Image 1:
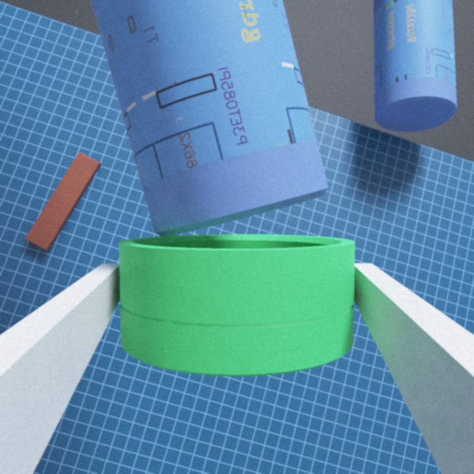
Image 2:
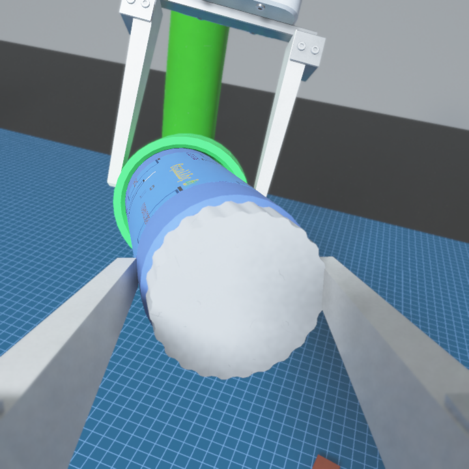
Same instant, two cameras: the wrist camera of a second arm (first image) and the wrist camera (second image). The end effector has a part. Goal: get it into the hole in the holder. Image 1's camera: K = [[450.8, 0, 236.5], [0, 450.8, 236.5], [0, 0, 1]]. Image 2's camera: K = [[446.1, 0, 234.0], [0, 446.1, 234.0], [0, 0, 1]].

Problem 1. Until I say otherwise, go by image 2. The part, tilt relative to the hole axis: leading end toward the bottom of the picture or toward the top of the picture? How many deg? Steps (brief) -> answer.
Leading end at (179, 201)
50 mm back along its center line: (196, 228)
If it were straight, that would be at (168, 223)
The difference has a component of 5.7 px toward the bottom of the picture
At about 2.17 px/mm, that's 5.7 / 2.17 = 2.6 mm
Its rear end leans asin(2.6 / 50) = 3° that way, so its leading end points toward the top of the picture
So: 3° up
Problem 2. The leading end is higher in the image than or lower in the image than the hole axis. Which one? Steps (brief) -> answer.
Leading end at (179, 201), hole at (182, 206)
Gap along the axis ≈ 8.4 mm
Pushed straight in, it lands at (181, 198)
Its miss has a component of 8.4 px toward the top of the picture
Scale that way ≈ 1.72 px/mm
Offset = 8.4 / 1.72 = 4.9 mm
So: higher
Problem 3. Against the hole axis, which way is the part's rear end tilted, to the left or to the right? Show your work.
Leading end at (179, 201)
50 mm back along its center line: (196, 228)
If it were straight, that would be at (168, 223)
The difference has a component of 27.8 px to the right
At about 2.24 px/mm, that's 27.8 / 2.24 = 12.4 mm
Its rear end leans asin(12.4 / 50) = 14° that way, so its leading end points to the left
So: right
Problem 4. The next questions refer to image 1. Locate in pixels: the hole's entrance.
(236, 240)
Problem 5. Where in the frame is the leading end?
(242, 216)
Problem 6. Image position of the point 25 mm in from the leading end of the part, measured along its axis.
(223, 142)
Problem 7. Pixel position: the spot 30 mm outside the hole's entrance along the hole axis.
(236, 152)
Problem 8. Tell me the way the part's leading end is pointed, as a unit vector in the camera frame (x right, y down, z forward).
[0.25, 0.97, 0.06]
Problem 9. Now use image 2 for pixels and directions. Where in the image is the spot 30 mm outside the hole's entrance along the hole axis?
(177, 219)
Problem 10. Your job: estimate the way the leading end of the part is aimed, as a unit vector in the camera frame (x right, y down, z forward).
[-0.27, -0.31, 0.91]
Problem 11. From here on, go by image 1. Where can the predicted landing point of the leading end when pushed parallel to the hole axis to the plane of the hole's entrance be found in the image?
(242, 241)
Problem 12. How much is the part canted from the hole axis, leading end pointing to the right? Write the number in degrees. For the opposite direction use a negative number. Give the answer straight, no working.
15
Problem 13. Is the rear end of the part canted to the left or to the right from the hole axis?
left
